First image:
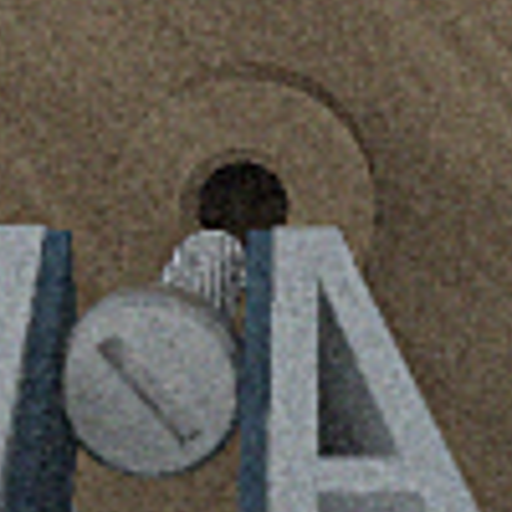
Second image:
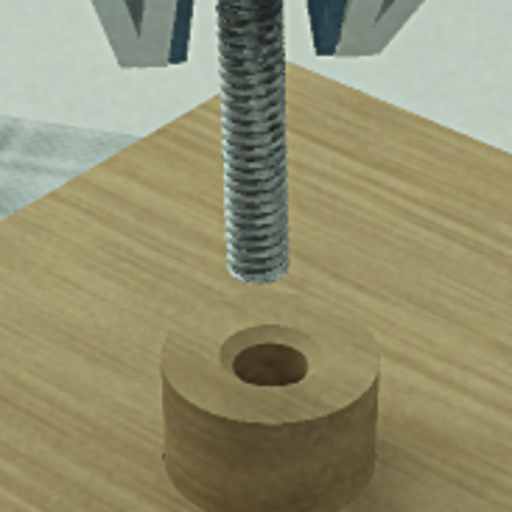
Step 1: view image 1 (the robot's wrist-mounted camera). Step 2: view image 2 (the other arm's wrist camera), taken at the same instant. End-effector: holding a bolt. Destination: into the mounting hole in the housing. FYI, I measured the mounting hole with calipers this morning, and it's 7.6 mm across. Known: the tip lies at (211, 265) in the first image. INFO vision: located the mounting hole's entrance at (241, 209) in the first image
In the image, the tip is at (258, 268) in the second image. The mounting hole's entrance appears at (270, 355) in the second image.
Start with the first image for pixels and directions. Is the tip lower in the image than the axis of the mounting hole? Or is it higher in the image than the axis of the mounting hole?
lower

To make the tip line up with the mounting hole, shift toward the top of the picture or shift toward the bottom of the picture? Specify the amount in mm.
up, 2 mm

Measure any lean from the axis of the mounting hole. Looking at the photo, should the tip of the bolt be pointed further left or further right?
It should be pointed further left.
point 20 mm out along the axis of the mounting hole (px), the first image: (227, 253)
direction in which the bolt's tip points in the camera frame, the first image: [0.05, 0.05, 1.00]
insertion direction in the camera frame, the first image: [0.02, 0.04, 1.00]
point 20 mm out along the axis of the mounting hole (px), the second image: (271, 181)
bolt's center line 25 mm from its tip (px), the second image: (250, 27)
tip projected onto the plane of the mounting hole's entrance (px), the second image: (258, 371)
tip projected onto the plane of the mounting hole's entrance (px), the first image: (221, 238)
